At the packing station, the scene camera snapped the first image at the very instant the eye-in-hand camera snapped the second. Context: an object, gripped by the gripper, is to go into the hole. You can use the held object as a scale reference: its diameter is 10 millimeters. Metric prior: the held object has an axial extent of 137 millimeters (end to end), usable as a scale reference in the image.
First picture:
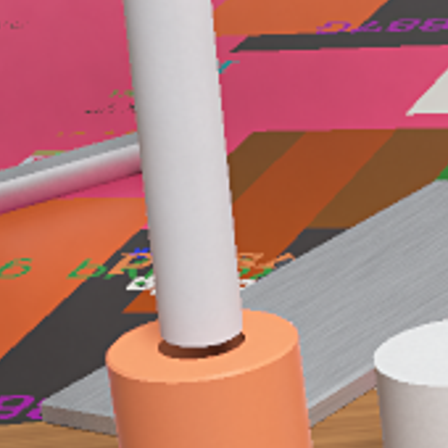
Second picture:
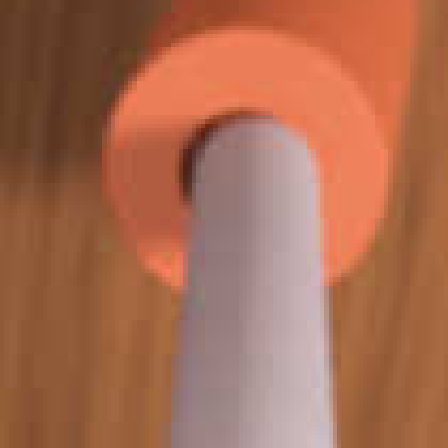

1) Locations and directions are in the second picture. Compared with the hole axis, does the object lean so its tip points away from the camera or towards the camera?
away

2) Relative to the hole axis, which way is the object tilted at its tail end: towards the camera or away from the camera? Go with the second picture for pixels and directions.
towards

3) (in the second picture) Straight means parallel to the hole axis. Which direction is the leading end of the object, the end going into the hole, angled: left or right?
left

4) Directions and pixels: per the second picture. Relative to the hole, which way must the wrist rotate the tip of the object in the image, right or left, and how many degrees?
Right, 4 degrees

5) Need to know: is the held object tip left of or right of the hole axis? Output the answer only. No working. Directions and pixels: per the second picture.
right

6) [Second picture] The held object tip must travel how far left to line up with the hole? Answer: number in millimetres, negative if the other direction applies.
1

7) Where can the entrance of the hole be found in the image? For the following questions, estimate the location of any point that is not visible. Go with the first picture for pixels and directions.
x=201, y=342

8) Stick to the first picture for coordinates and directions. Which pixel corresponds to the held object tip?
x=201, y=328

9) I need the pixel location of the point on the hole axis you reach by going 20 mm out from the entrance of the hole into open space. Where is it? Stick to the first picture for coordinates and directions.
x=179, y=185

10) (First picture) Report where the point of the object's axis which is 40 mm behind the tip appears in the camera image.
x=168, y=12

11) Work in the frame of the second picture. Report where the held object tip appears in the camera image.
x=256, y=181

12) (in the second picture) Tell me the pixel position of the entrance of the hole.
x=243, y=174

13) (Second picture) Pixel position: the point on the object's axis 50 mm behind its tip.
x=251, y=391

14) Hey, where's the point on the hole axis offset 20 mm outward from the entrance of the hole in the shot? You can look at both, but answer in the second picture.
x=217, y=251

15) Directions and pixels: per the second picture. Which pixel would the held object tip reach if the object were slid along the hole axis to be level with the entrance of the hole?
x=258, y=173

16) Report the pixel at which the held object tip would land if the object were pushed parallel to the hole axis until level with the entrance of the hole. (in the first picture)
x=203, y=346

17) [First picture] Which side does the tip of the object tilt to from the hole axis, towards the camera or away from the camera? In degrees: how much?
away, 5 degrees
